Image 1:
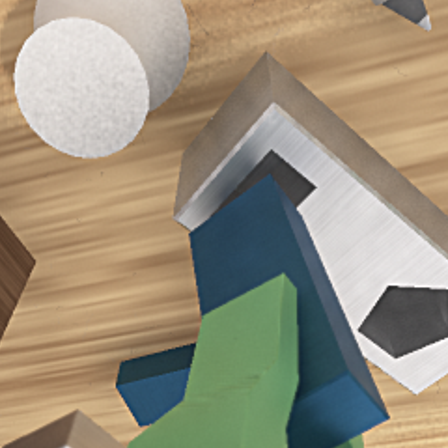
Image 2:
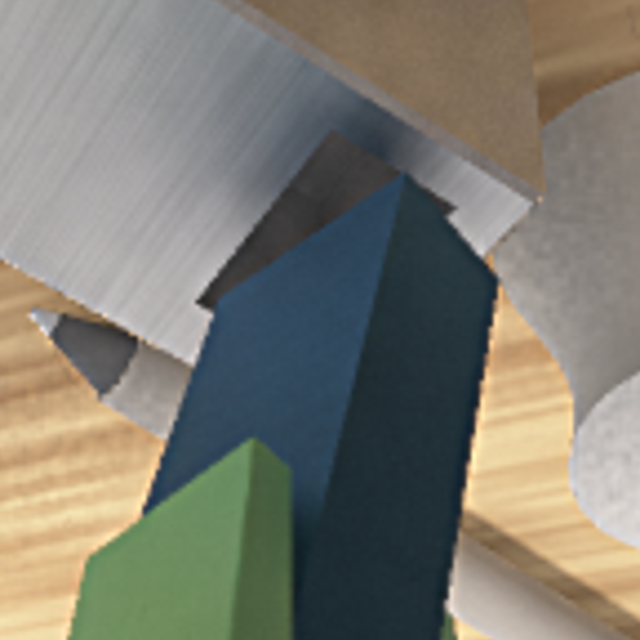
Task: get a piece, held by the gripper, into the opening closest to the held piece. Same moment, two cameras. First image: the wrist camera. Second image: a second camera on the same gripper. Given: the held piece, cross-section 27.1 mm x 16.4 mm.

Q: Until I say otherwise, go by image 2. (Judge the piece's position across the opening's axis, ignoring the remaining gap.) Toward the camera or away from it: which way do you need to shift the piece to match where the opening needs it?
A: Away

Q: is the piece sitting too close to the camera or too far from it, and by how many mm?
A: too close to the camera, 2 mm

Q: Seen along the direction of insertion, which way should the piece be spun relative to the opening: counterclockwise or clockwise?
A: It should be spun counterclockwise.
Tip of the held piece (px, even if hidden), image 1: (245, 223)
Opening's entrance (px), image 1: (259, 204)
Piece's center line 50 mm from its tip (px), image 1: (278, 338)
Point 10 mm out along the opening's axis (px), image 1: (261, 221)
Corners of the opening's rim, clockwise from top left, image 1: (271, 148), (317, 187), (249, 254), (205, 221)
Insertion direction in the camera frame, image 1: [0.06, -0.64, 0.76]
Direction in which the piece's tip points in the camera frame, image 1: [-0.07, -0.66, 0.75]
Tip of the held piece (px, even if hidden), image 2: (354, 286)
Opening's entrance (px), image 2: (319, 257)
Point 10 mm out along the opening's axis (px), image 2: (316, 308)
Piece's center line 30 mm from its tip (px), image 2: (308, 461)
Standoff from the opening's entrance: 9 mm
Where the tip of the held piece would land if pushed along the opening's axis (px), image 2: (356, 243)
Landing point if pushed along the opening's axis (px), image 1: (244, 209)
